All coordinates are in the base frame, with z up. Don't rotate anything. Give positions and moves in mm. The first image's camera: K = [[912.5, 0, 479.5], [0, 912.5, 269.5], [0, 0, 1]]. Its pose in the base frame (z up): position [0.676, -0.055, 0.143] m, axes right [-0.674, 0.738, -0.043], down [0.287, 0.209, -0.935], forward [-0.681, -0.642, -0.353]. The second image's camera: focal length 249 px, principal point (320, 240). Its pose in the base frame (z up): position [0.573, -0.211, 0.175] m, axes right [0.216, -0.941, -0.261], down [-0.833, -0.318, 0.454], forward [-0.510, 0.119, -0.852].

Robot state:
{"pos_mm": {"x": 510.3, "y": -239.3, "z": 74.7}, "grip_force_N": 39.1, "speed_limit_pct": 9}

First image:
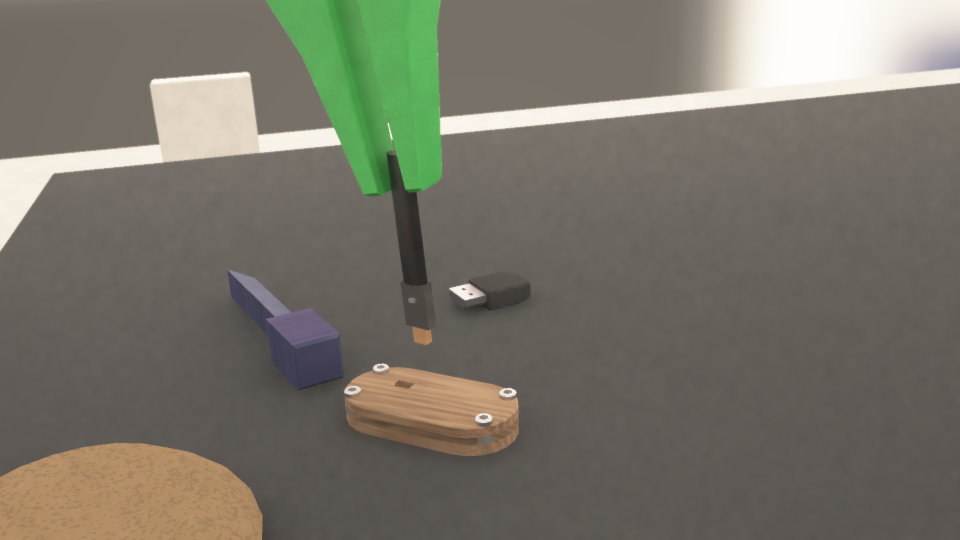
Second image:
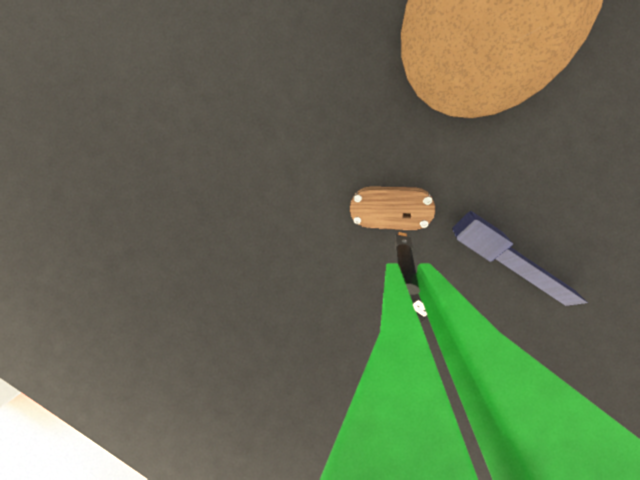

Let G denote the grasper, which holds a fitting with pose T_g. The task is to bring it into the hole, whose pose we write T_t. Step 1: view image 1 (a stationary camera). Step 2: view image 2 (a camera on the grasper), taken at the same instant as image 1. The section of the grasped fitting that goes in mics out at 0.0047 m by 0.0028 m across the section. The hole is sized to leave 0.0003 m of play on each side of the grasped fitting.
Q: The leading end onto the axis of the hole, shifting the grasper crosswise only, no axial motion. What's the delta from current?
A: {"x": 9.1, "y": 0.0, "z": 0.0}

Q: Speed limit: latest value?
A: 9%

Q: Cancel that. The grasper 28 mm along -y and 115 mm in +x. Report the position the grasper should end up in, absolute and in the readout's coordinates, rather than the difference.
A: {"x": 625.3, "y": -267.3, "z": 74.7}
